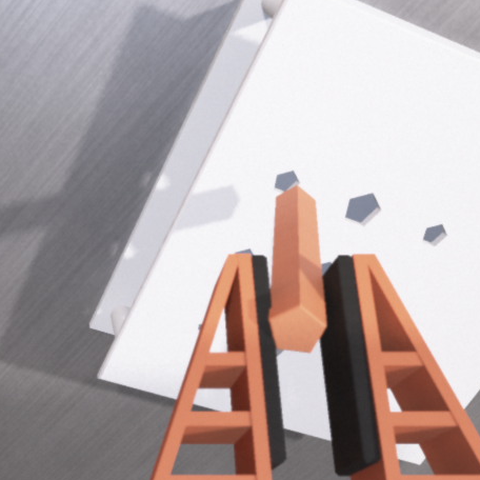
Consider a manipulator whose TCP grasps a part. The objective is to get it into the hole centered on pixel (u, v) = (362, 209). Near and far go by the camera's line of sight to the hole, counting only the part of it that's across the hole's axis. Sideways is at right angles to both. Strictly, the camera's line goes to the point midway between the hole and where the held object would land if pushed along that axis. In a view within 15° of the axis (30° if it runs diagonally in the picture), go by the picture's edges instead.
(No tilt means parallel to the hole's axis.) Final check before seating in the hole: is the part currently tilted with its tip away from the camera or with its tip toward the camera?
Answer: It is tilted with its tip 16° away from the camera.

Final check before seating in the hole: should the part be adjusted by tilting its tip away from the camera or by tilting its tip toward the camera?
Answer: It should be adjusted by tilting its tip 16° toward the camera.

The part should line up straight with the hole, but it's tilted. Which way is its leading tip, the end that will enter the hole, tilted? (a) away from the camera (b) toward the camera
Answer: a

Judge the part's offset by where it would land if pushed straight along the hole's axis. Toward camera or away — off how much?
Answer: 15 mm toward the camera.

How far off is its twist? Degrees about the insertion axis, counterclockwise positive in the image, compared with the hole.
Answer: +21

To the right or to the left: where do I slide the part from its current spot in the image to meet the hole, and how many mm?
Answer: To the right, 8 mm

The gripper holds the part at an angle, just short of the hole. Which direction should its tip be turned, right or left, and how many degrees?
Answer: Left, 9 degrees
